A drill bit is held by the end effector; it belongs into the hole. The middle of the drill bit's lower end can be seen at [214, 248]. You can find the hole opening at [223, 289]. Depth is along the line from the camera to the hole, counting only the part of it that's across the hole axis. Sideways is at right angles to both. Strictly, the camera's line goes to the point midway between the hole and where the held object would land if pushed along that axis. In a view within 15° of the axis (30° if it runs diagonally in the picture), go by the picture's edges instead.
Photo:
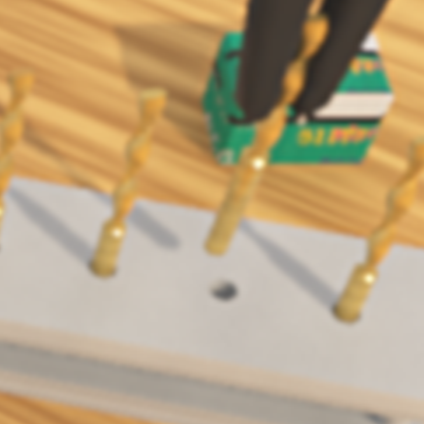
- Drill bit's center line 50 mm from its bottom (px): [307, 36]
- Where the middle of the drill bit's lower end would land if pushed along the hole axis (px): [206, 272]

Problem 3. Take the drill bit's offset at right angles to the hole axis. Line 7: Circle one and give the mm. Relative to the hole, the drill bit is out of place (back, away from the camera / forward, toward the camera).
Back, away from the camera, 2.8 mm

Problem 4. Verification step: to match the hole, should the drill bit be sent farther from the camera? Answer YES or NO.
NO

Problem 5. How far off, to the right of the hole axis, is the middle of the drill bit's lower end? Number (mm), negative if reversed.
-3.6

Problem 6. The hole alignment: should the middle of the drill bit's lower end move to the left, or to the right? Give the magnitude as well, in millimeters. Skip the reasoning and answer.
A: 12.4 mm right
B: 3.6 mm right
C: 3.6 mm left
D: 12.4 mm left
B

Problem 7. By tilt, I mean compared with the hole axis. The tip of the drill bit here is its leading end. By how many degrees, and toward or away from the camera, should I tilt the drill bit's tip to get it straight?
3.6 degrees, toward the camera.

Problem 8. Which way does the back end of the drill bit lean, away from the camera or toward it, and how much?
Toward the camera, 3.6 degrees.

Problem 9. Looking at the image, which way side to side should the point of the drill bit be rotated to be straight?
Right
